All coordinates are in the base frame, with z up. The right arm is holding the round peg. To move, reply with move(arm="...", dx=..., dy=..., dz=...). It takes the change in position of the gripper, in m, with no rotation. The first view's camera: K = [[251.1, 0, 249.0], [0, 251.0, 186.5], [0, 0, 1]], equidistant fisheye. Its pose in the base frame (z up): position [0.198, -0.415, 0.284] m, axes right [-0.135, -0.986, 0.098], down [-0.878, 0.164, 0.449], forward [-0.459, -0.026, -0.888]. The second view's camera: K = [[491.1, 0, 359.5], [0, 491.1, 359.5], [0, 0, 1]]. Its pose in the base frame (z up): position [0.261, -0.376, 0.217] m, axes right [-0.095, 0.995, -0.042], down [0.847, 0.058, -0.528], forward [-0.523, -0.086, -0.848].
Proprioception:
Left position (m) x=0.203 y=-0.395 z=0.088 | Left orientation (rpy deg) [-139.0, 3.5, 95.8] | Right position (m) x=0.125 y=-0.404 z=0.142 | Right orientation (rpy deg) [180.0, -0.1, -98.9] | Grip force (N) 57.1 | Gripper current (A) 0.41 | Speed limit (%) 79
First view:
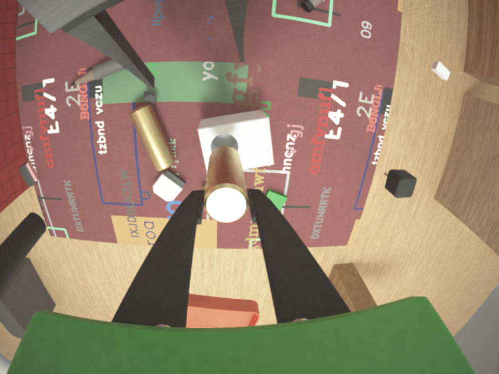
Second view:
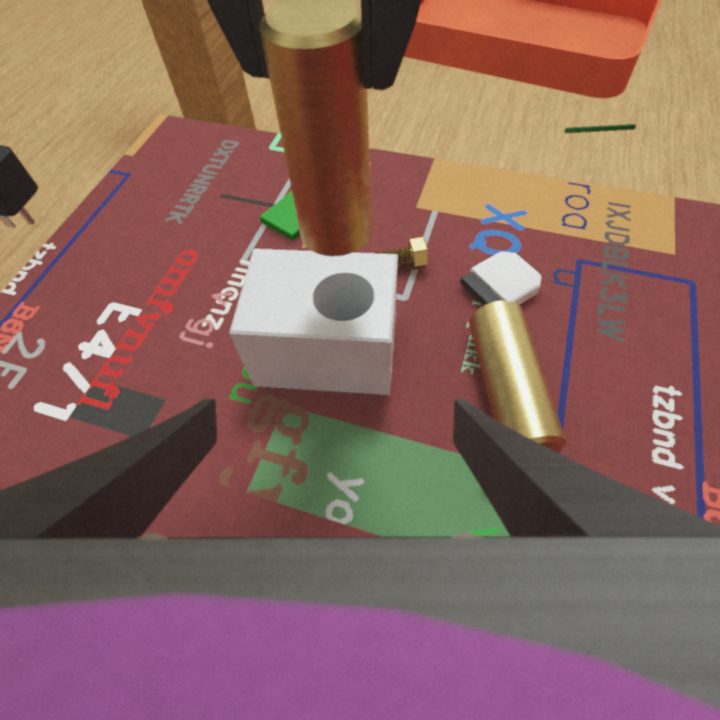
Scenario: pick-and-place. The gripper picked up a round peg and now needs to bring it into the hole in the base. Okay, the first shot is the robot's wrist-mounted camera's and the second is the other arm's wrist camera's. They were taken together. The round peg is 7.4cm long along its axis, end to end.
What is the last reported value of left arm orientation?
[-139.0, 3.5, 95.8]
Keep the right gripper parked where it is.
move(arm="right", dx=0.000, dy=0.000, dz=0.000)
